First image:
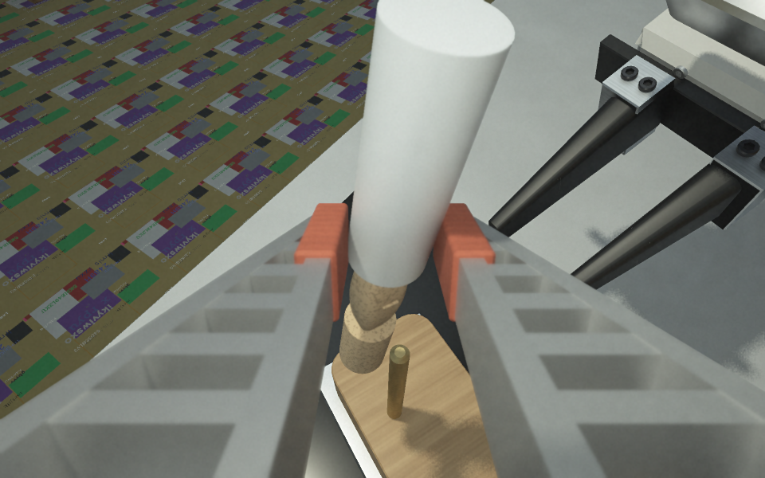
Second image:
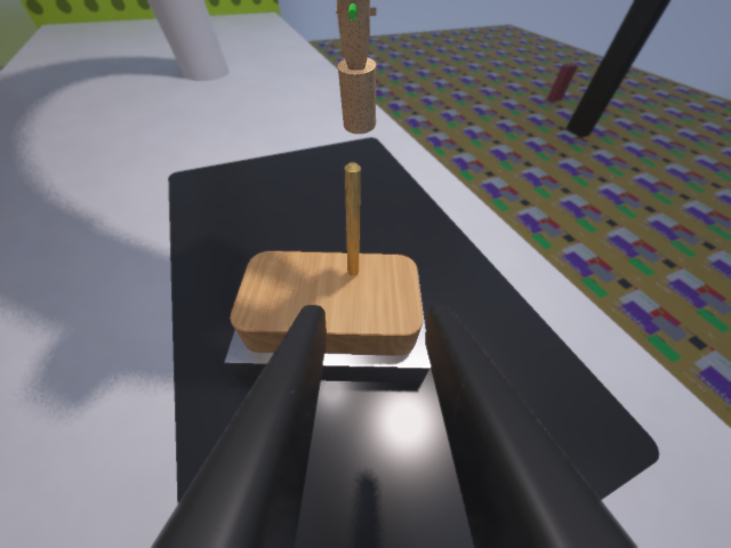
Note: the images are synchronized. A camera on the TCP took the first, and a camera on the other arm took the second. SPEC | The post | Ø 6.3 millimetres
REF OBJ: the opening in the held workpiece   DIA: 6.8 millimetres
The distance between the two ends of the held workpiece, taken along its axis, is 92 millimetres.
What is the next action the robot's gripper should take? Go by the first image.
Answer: Tilt the held workpiece's rear end 7.7° left, pivoting on its bottom. Move the held workpiece 11.0 mm right and 4.0 mm farther from the camera. Then slide it straight on.
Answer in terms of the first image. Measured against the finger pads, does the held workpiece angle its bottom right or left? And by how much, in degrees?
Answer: left, 8.0°
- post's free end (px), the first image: (399, 352)
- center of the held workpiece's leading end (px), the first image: (361, 352)
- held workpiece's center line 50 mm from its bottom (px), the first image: (389, 245)
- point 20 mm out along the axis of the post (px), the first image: (402, 322)
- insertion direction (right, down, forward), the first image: [0.00, 0.60, 0.80]
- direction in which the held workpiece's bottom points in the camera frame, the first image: [-0.14, 0.60, 0.78]
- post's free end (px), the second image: (352, 164)
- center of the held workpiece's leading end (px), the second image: (359, 125)
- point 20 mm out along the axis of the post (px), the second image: (352, 109)
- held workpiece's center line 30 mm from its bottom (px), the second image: (355, 29)
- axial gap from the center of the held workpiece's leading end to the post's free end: 10.0 mm
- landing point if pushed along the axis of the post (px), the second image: (359, 149)
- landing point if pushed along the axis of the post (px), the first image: (363, 365)
